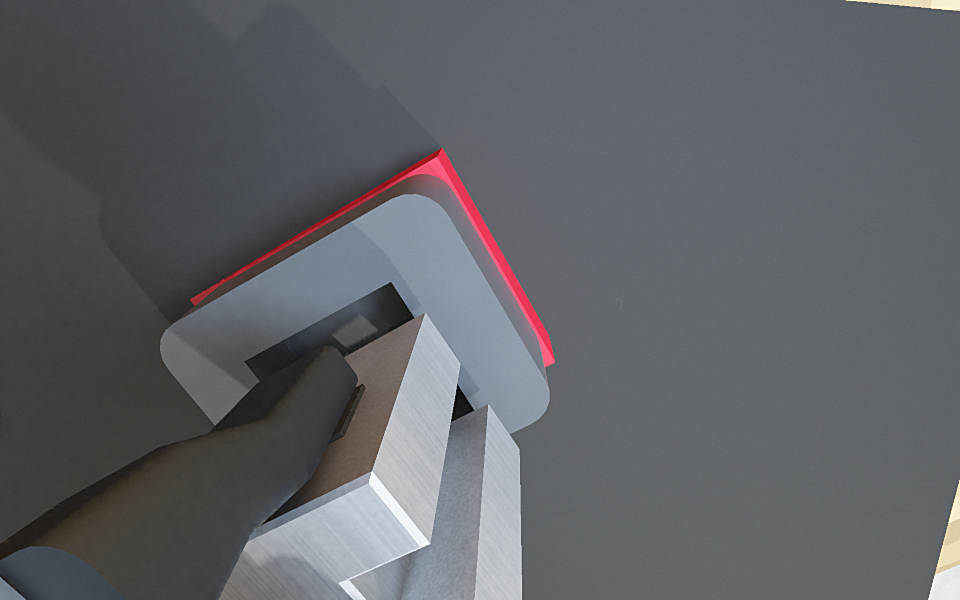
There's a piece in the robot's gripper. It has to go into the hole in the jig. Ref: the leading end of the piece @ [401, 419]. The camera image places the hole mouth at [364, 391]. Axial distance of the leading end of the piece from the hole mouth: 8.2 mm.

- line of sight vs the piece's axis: 35.0 degrees
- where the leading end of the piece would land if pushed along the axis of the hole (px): [405, 400]
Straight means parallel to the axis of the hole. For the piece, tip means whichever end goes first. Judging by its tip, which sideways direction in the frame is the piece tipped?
Right
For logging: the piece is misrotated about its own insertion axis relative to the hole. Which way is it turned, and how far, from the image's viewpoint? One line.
counterclockwise 2.1 degrees
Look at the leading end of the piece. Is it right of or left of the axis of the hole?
right
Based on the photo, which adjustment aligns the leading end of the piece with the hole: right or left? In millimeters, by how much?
10.1 mm left
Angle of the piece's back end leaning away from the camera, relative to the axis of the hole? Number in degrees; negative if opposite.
1.7
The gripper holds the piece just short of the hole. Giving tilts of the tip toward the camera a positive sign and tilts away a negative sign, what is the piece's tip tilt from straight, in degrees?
+1.7°
